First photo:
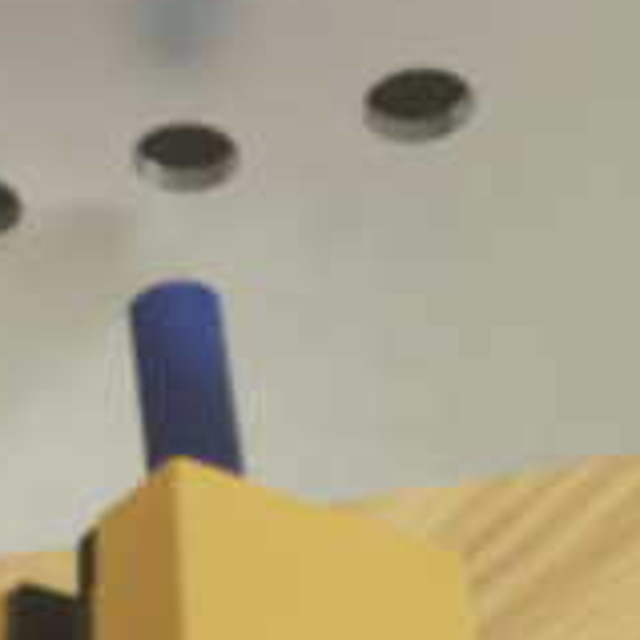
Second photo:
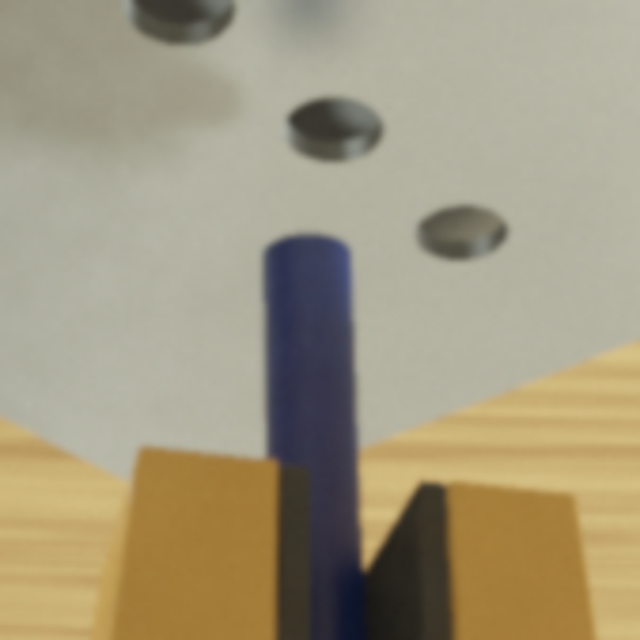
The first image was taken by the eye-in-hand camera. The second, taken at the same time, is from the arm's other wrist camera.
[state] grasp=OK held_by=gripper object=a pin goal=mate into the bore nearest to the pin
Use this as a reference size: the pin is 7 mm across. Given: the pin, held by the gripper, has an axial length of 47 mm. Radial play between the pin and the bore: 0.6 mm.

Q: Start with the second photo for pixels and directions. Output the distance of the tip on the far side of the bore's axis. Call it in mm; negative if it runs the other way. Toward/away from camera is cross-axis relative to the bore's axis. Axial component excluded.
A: 0
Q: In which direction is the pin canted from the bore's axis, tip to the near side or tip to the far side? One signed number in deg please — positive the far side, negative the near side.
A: -6.1
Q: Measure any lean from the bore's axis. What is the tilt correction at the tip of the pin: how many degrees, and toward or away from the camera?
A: 6.1° away from the camera
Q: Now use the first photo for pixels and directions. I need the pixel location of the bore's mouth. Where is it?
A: (185, 158)
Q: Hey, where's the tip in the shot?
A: (174, 307)
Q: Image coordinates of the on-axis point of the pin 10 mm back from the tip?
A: (189, 424)
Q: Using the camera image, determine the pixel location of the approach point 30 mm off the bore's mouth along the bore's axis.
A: (184, 507)
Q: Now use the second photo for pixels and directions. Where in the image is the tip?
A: (307, 255)
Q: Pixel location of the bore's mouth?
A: (333, 130)
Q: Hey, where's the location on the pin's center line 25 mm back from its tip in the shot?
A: (315, 562)
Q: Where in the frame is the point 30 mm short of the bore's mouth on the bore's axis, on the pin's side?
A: (334, 458)
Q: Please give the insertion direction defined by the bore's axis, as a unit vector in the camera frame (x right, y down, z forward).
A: [0.00, -0.90, 0.44]
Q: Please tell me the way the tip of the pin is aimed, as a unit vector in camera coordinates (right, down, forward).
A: [-0.03, -0.94, 0.34]
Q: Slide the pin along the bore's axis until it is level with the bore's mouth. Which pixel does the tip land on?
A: (307, 129)
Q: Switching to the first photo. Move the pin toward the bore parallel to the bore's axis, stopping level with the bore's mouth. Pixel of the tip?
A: (175, 174)
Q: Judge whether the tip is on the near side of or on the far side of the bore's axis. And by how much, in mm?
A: Far side, 2 mm
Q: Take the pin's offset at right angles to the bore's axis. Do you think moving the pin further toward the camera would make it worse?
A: No
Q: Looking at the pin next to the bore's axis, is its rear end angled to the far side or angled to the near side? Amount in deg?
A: Far side, 0.6°
